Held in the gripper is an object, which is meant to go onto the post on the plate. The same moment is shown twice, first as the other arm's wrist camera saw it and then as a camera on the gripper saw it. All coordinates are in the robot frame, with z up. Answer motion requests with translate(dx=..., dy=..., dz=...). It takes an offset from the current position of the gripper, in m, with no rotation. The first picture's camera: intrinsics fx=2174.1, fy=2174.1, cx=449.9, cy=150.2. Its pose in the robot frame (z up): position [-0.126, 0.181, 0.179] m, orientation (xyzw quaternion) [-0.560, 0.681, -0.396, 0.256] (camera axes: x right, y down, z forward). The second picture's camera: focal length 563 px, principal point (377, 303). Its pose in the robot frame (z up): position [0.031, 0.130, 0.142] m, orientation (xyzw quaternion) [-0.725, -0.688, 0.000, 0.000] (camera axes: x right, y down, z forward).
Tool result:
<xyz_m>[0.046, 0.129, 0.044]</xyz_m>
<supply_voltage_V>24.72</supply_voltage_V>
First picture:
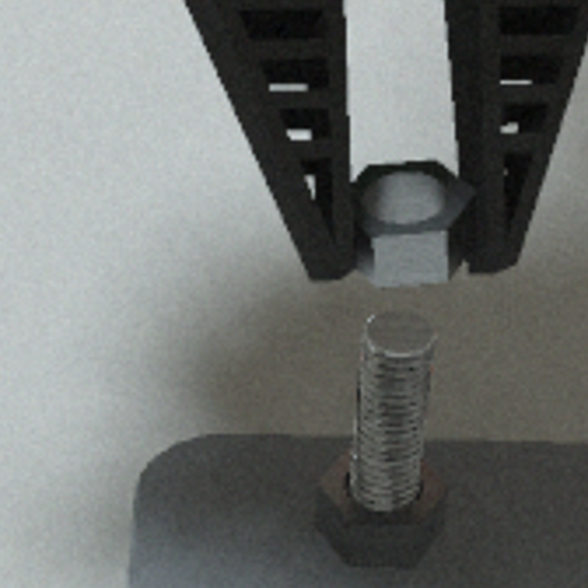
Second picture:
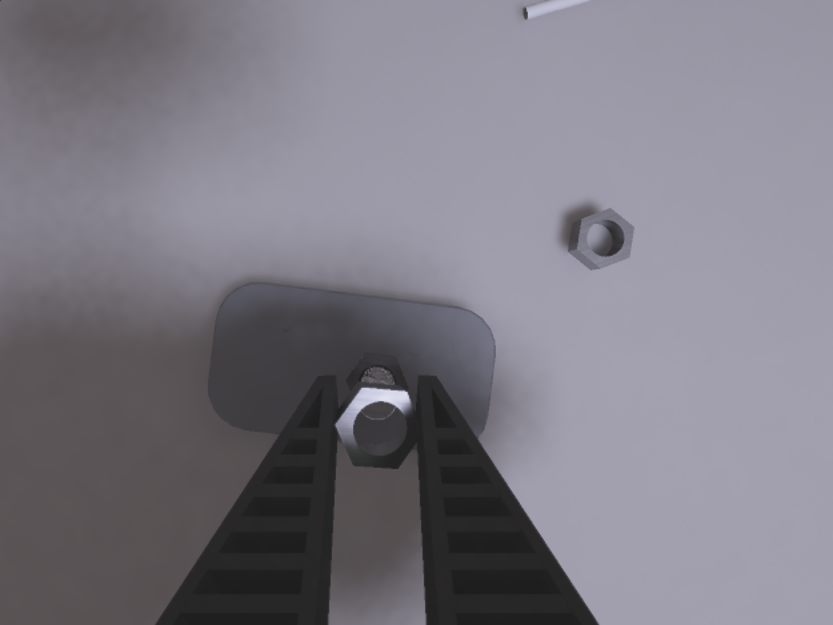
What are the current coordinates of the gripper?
[0.046, 0.129, 0.044]
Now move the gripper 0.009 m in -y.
translate(dx=0.000, dy=-0.009, dz=0.000)
